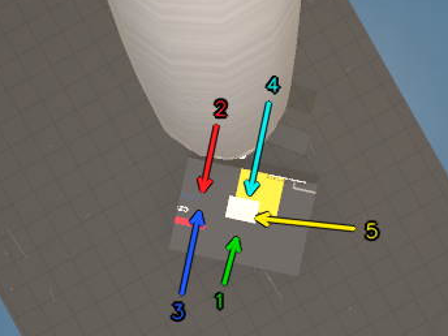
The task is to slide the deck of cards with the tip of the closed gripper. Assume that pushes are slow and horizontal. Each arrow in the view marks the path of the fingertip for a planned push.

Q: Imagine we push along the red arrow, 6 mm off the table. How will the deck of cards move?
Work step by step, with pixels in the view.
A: The push goes from (216, 126) to (202, 190).
In the view, it goes mostly down.
The center of mass is at (243, 215).
The push's line passes left of the center of mass.
Pushing down, left of the center of mass, turns it counterclockwise.
Answer: It slides, and turns counterclockwise by about 20° (seen from above).
